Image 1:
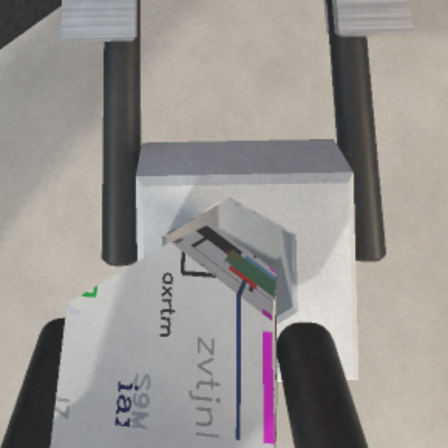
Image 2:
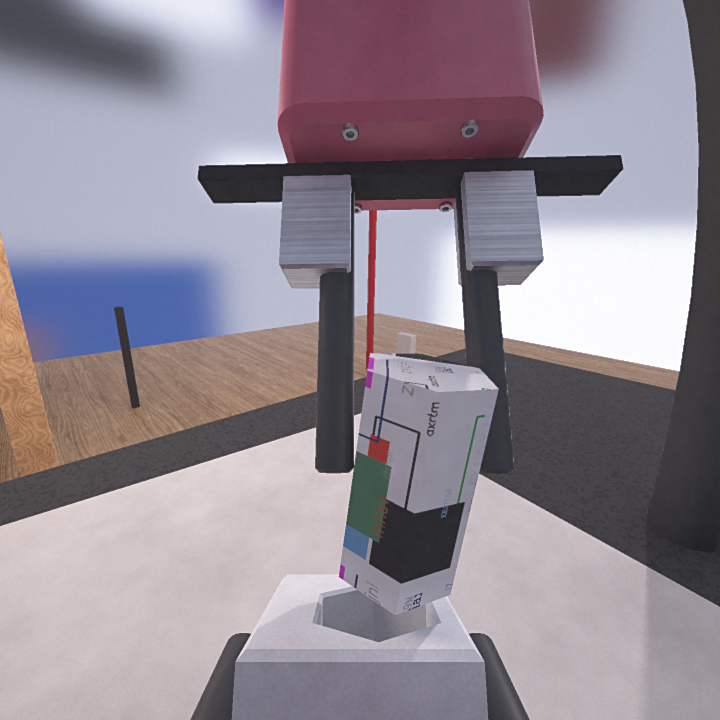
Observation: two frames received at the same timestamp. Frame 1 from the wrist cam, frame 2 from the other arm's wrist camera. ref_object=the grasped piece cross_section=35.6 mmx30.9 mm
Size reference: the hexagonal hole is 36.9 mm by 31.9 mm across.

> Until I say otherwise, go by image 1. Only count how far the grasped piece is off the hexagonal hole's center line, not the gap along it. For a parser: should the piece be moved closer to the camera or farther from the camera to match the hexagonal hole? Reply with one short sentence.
It should be moved closer to the camera.
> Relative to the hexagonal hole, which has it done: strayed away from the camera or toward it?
away
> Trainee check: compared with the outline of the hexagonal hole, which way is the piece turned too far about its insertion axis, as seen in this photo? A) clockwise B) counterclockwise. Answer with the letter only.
A
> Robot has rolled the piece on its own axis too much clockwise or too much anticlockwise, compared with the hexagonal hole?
clockwise
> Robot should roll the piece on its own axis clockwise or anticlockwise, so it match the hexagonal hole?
anticlockwise
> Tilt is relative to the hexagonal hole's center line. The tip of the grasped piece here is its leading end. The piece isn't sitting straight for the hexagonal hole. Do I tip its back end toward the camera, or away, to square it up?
Away
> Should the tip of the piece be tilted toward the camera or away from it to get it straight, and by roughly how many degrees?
Toward the camera, 27°
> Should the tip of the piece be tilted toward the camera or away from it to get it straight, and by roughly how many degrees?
Toward the camera, 27°
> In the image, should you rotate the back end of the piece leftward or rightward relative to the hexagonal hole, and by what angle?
Rightward, 6°
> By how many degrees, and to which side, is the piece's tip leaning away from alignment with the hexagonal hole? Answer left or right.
6 degrees, right
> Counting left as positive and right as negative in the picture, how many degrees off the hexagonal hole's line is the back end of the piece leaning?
6°
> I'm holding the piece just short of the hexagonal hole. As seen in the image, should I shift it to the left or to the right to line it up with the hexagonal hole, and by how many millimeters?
To the right, 5.6 mm
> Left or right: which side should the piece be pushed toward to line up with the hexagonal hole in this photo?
right
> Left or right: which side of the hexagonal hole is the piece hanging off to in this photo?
left
